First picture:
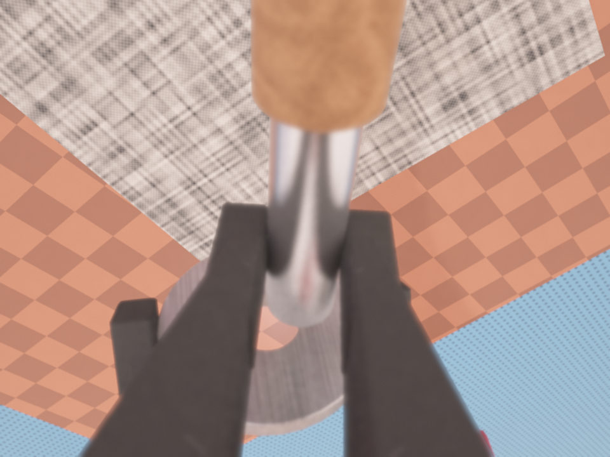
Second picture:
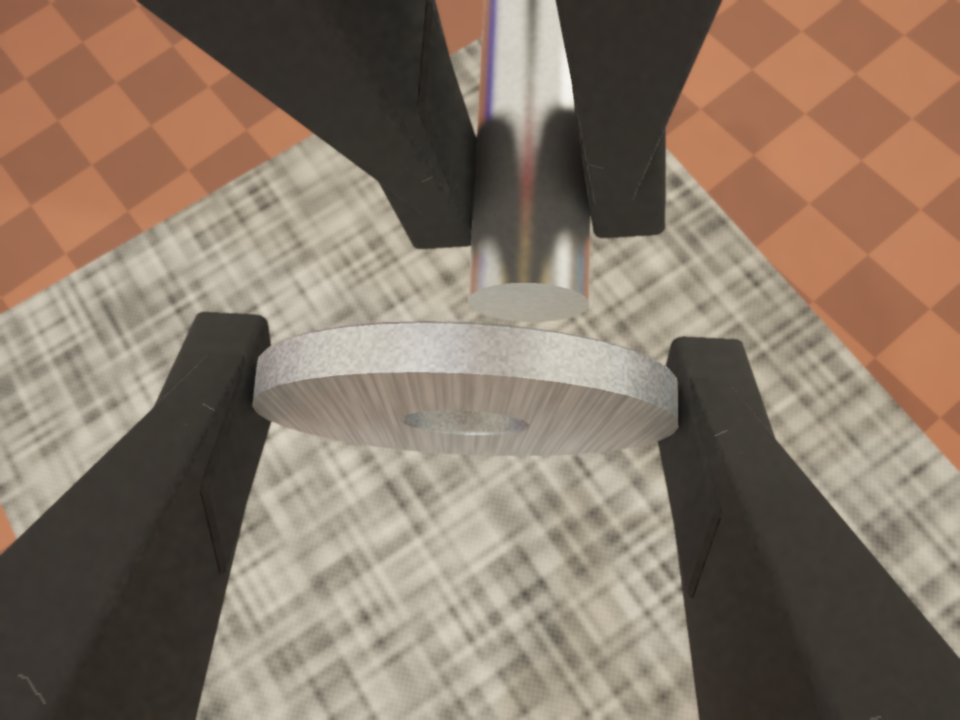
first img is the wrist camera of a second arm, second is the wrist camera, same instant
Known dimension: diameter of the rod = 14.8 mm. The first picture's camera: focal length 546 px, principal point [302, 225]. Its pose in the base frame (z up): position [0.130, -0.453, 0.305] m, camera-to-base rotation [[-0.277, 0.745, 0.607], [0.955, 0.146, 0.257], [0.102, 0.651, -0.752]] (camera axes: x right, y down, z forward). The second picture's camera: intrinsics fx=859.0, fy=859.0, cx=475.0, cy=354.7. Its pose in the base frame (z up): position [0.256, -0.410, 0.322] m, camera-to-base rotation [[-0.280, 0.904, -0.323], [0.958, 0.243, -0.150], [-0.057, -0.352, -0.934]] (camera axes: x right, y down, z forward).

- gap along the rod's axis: 9.9 mm
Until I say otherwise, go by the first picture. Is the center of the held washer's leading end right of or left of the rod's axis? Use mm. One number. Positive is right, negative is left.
-7.2
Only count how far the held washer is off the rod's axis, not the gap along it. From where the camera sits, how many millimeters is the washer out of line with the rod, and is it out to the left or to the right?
7.2 mm, to the left
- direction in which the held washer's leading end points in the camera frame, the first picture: [0.06, -0.70, -0.72]
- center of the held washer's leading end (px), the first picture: [266, 321]
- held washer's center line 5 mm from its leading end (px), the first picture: [266, 333]
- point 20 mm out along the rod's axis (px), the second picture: [523, 466]
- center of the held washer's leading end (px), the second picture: [467, 382]
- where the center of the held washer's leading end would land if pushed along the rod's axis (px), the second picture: [471, 305]
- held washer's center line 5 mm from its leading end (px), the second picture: [465, 423]
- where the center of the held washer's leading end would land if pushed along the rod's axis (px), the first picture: [267, 295]
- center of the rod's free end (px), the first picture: [299, 298]
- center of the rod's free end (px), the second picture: [528, 303]
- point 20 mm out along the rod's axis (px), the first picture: [295, 347]
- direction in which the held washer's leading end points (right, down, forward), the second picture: [0.05, -0.96, 0.26]
